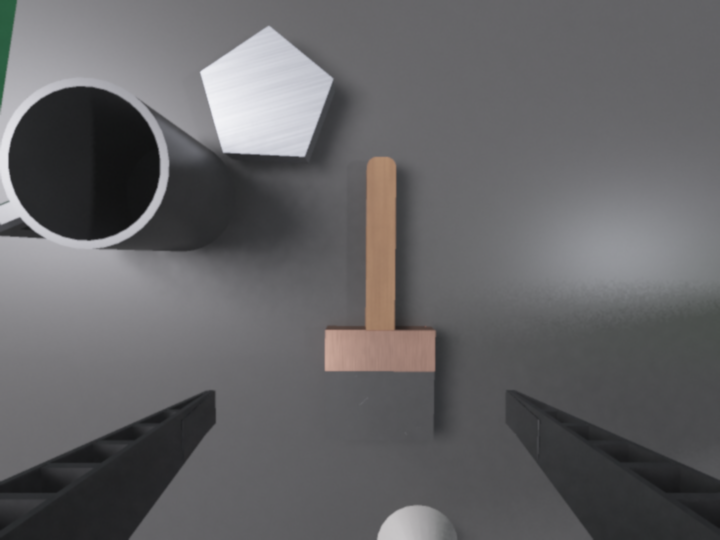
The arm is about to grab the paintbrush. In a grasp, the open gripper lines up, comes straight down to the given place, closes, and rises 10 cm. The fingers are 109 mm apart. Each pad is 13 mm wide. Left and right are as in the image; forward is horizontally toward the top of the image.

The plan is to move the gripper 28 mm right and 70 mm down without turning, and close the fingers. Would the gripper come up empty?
Yes.

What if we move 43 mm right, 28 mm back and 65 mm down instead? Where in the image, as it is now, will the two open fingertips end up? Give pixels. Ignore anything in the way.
(341, 402) and (530, 402)

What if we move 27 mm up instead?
(176, 447) and (544, 447)

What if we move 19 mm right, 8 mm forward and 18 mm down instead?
(278, 368) and (532, 368)

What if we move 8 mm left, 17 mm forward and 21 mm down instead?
(218, 346) and (466, 346)

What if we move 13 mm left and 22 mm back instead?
(181, 462) and (468, 462)

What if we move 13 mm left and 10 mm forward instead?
(179, 381) and (470, 381)

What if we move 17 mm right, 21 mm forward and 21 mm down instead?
(274, 337) and (523, 337)
